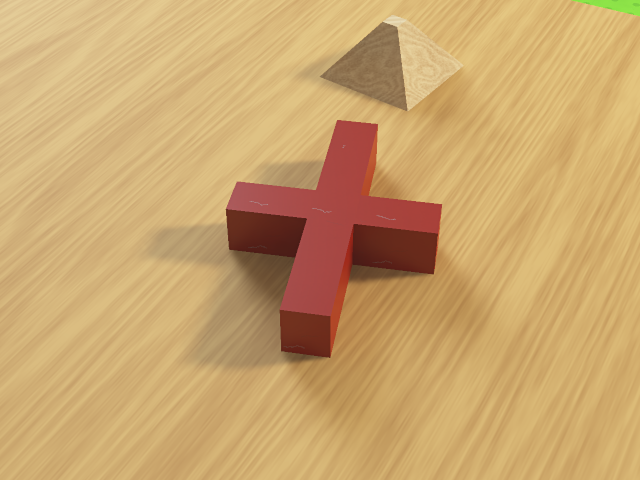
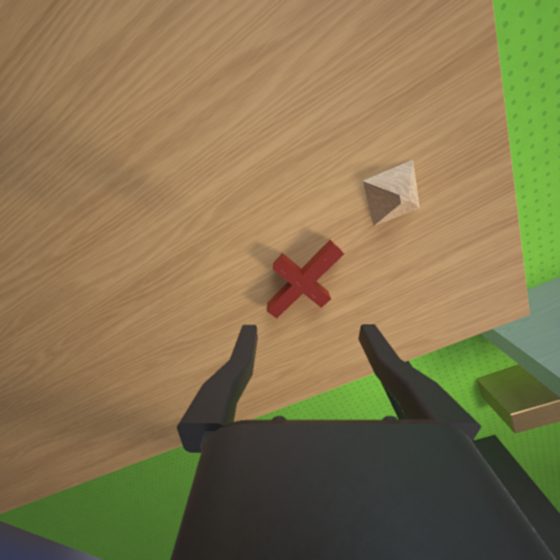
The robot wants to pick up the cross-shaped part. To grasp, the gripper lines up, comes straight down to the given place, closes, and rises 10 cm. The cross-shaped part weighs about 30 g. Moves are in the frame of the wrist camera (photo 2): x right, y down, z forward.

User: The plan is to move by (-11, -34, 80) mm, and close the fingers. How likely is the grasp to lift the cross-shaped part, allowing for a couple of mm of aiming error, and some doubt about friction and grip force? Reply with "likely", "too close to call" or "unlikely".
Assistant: too close to call

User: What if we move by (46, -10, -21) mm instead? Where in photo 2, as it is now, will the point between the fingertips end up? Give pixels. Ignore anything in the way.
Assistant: (402, 323)

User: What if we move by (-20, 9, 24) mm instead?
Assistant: (276, 337)
